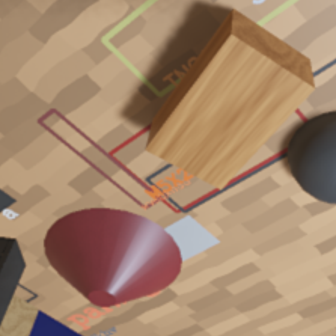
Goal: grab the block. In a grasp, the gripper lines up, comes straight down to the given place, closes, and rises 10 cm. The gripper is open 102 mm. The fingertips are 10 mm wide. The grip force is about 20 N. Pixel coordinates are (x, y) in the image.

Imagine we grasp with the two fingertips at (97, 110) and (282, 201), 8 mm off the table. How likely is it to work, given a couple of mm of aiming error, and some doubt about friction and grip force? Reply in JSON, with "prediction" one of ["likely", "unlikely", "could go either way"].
{"prediction": "could go either way"}
